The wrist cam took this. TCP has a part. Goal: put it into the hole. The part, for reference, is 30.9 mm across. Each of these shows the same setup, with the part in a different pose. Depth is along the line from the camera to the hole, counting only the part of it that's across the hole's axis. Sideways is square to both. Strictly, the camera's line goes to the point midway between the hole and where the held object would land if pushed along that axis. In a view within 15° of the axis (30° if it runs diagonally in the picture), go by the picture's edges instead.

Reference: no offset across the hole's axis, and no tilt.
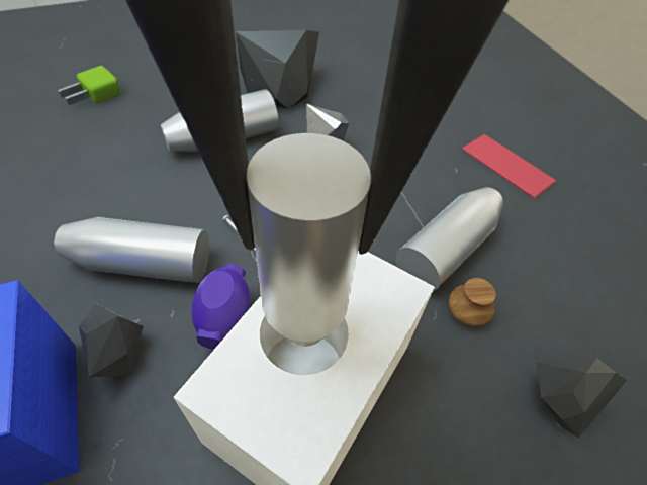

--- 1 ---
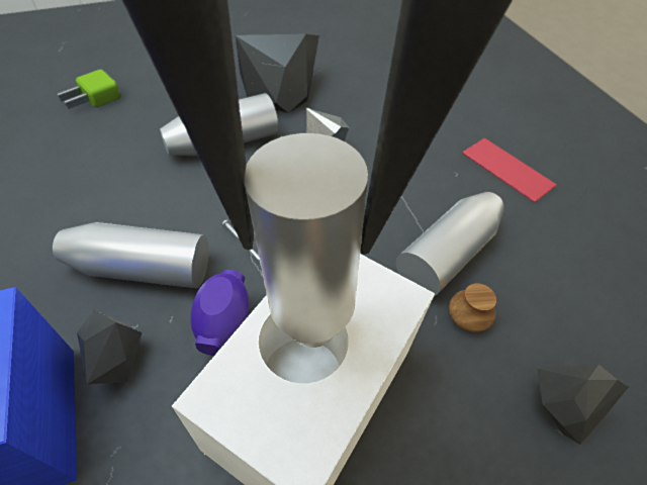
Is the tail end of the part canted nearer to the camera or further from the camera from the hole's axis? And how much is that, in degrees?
0°

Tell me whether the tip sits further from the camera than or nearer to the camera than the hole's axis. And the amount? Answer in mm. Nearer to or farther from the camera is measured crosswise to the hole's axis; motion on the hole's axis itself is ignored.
further, 2.7 mm
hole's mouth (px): x=303, y=339
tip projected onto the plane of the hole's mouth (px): x=312, y=333

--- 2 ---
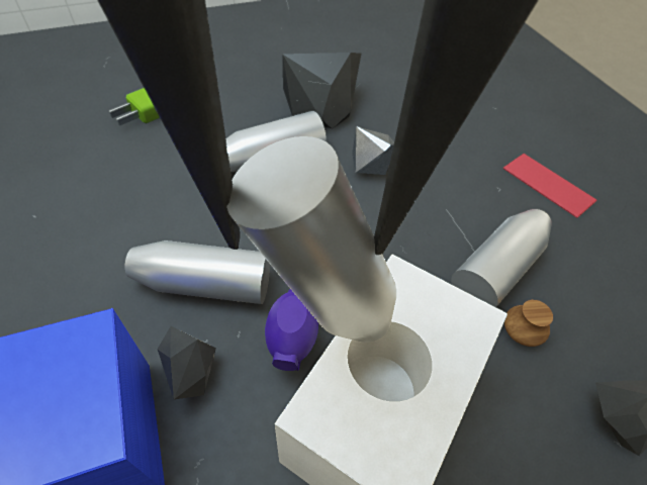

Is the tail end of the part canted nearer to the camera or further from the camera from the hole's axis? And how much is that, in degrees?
nearer, 9°

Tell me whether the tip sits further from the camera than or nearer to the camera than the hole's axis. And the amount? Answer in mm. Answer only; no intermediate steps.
further, 0.8 mm
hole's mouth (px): x=389, y=359
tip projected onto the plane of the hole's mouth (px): x=361, y=346

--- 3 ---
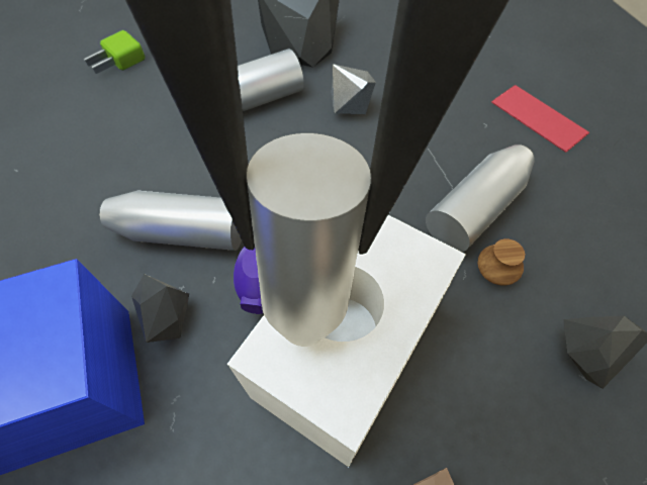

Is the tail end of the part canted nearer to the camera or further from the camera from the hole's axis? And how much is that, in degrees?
further, 7°

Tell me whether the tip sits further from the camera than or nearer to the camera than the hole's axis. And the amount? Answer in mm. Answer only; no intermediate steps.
nearer, 14.6 mm
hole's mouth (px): x=342, y=301
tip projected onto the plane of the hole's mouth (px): x=305, y=334

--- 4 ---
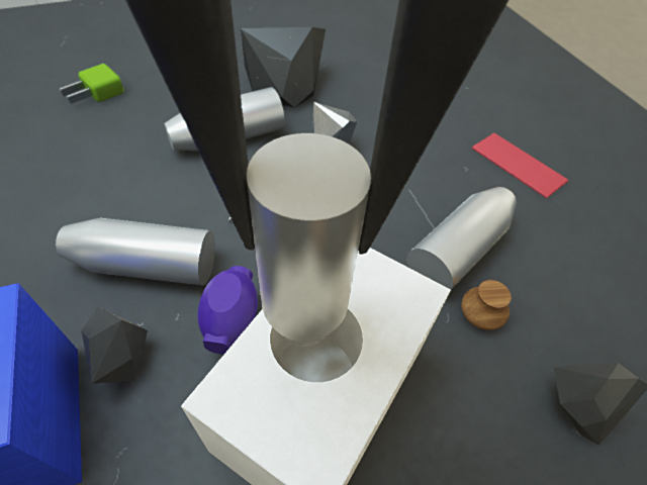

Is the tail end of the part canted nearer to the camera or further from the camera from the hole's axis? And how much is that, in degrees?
0°

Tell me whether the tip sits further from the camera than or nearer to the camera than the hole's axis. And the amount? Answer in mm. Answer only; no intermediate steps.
further, 4.8 mm
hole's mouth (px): x=316, y=337
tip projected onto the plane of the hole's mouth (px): x=304, y=325

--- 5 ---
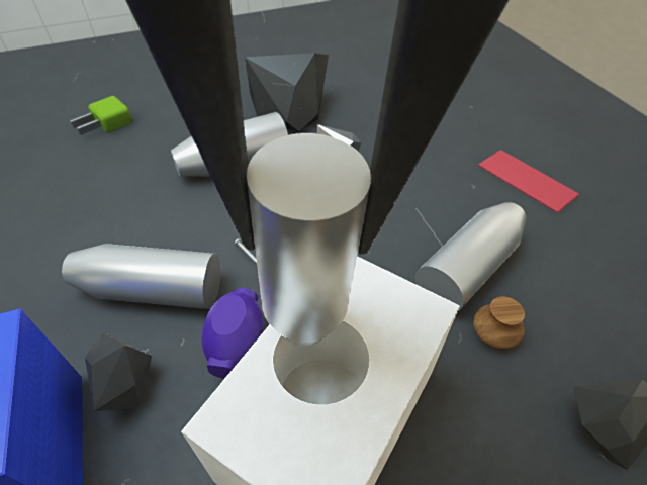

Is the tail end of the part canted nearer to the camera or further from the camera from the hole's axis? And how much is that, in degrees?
nearer, 4°

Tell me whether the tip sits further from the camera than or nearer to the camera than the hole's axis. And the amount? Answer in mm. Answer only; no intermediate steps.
further, 13.7 mm
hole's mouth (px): x=321, y=357
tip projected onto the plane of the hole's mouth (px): x=304, y=325

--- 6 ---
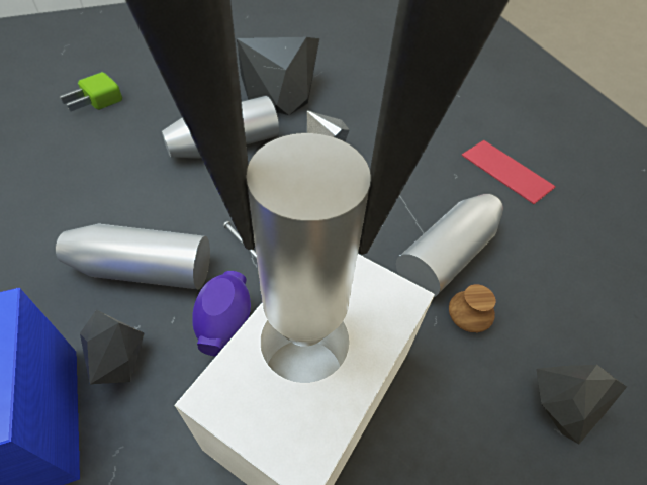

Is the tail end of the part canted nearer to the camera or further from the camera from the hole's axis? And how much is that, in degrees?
nearer, 1°

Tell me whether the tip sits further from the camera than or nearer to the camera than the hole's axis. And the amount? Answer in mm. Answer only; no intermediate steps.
further, 2.2 mm
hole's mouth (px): x=304, y=339
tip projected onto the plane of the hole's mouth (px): x=304, y=334

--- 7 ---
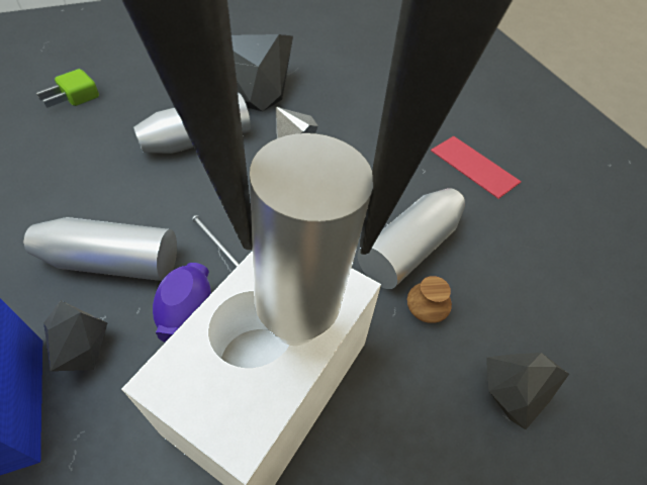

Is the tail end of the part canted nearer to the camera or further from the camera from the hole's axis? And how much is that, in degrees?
nearer, 1°

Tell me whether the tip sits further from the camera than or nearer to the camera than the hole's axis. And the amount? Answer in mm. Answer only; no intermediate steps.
nearer, 7.7 mm
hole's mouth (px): x=251, y=327
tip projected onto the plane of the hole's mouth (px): x=295, y=339
